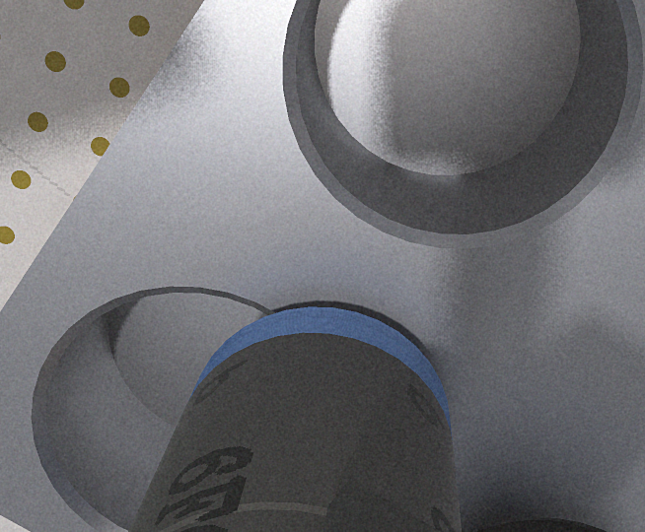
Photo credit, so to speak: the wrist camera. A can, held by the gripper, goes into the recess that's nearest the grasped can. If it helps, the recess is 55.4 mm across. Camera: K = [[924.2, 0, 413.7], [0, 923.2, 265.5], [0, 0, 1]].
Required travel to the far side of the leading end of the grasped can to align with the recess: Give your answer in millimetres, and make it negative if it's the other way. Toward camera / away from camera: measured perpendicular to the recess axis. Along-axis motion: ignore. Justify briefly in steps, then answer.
Leading end at (321, 421), recess at (192, 432)
Gap along the axis ≈ 4.4 mm
Pushed straight in, it lands at (323, 409)
Its miss has a component of 53.3 px to the near side
Scale that way ≈ 4.67 px/mm
Offset = 53.3 / 4.67 = 11.4 mm
Answer: 11.4

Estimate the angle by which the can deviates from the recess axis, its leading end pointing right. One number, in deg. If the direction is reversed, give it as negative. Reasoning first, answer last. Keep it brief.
Leading end at (321, 421)
30 mm back along its center line: (305, 518)
If it were straight, that would be at (308, 520)
The difference has a component of 3.2 px left
At about 6.58 px/mm, that's 3.2 / 6.58 = 0.5 mm
Its back end leans asin(0.5 / 30) = 1° that way, so its leading end points right
Answer: 1

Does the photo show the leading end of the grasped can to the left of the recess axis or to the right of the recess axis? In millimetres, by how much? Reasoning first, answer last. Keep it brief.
Leading end at (321, 421), recess at (192, 432)
Gap along the axis ≈ 4.4 mm
Pushed straight in, it lands at (323, 409)
Its miss has a component of 120.8 px right
Scale that way ≈ 5.38 px/mm
Offset = 120.8 / 5.38 = 22.5 mm
Answer: Right, 22.5 mm
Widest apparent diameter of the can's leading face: 234 px
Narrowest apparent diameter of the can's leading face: 205 px
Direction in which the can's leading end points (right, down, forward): [-0.01, -0.34, 0.94]
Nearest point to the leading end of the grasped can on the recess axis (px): (187, 445)
